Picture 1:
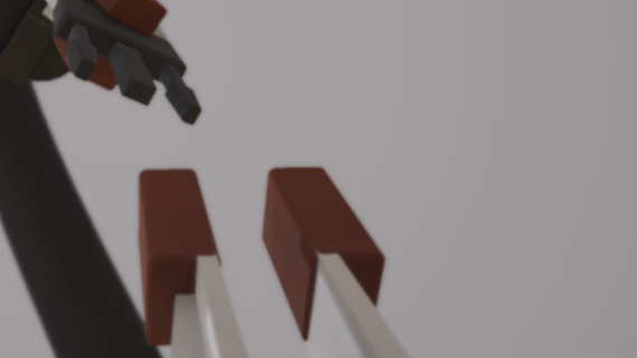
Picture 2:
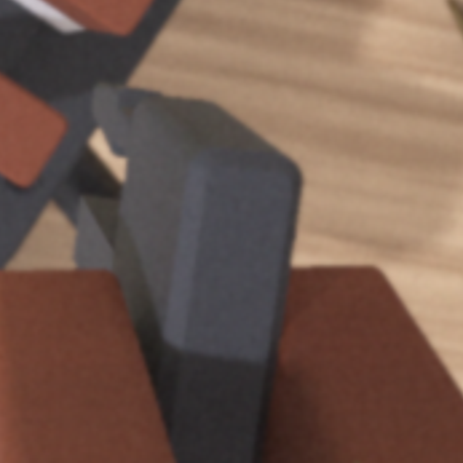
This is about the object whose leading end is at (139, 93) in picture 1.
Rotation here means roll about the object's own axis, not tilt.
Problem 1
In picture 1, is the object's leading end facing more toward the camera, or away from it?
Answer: toward
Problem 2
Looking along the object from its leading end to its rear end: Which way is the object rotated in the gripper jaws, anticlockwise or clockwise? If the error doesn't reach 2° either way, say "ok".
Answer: anticlockwise
